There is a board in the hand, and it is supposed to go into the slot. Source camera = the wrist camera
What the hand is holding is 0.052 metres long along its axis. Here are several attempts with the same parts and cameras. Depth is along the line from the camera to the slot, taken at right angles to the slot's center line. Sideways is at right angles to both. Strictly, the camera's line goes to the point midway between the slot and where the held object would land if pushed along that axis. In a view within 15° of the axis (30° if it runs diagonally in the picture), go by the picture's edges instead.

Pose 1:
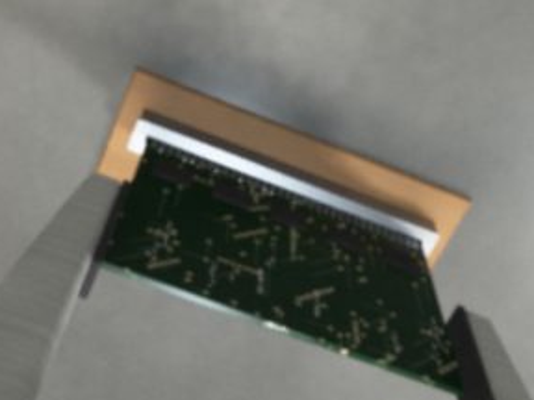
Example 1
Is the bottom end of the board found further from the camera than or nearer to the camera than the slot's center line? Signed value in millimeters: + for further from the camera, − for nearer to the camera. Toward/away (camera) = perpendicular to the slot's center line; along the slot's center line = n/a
0.2
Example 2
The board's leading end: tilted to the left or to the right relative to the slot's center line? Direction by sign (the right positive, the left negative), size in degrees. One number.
0
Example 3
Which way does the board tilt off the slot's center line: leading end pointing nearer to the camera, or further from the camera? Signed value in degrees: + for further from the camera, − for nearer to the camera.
0
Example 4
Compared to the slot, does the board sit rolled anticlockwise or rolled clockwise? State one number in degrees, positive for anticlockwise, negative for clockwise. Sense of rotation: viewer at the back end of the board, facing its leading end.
0

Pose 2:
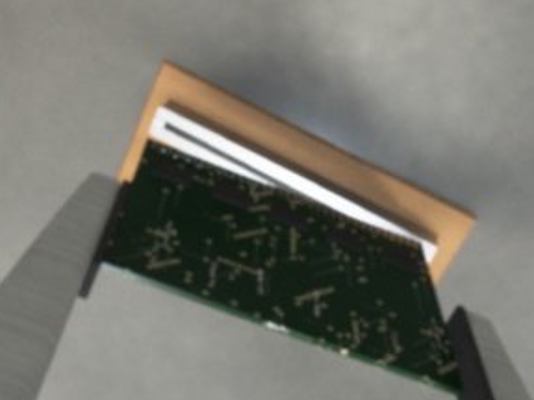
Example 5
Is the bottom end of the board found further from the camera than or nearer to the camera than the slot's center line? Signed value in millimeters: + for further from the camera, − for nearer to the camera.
-3.5
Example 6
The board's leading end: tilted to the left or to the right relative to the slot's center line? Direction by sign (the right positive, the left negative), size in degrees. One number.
-13
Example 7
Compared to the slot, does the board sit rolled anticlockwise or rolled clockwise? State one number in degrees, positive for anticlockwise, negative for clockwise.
0

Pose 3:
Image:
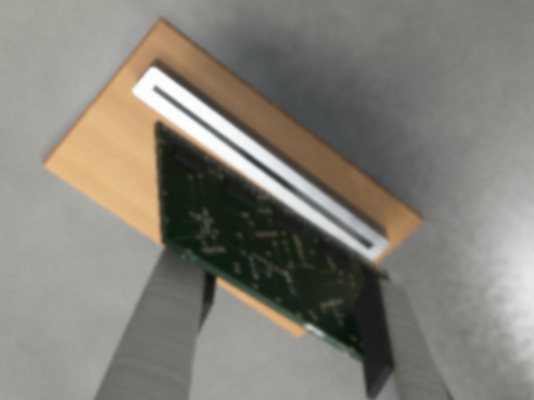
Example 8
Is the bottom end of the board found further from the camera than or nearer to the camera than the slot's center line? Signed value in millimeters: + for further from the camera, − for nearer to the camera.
1.4
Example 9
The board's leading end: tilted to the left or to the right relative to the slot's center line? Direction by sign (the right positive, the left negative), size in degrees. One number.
-9
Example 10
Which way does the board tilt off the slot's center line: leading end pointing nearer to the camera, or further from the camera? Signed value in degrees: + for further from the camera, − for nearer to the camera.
2
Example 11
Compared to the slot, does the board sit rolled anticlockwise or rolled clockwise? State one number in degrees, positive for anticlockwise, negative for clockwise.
0

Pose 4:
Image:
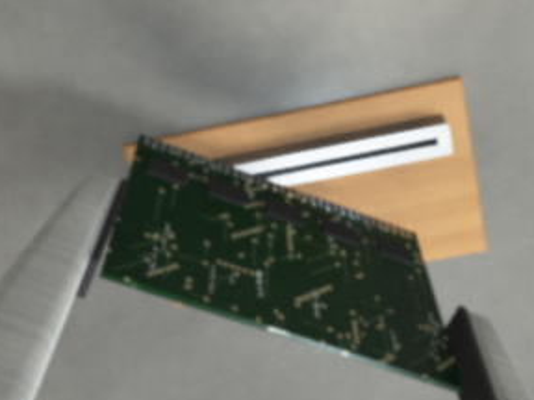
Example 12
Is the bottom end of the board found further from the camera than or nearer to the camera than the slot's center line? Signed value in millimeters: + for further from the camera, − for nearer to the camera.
-2.2
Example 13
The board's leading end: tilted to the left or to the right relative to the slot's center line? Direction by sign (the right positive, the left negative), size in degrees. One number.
-2
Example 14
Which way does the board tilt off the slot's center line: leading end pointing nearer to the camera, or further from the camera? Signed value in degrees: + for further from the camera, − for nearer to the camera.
-3
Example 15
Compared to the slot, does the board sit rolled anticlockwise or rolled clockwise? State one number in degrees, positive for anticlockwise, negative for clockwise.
-36

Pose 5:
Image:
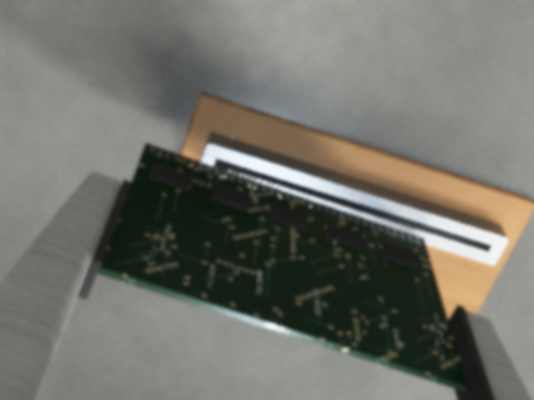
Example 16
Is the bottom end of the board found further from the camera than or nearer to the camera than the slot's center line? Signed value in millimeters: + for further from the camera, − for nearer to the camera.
-6.2
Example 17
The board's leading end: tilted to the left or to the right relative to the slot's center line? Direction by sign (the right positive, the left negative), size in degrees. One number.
0
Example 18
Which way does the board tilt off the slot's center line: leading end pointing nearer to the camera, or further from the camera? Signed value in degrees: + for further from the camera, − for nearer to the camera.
0
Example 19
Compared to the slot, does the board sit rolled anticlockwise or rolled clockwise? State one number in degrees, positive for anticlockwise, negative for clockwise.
-2
